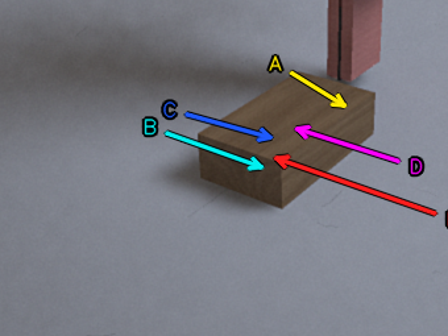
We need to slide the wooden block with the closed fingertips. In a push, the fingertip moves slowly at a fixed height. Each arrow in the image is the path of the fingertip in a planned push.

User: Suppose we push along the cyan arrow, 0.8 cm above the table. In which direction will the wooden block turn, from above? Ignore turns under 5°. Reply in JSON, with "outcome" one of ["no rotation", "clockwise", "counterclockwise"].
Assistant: {"outcome": "counterclockwise"}
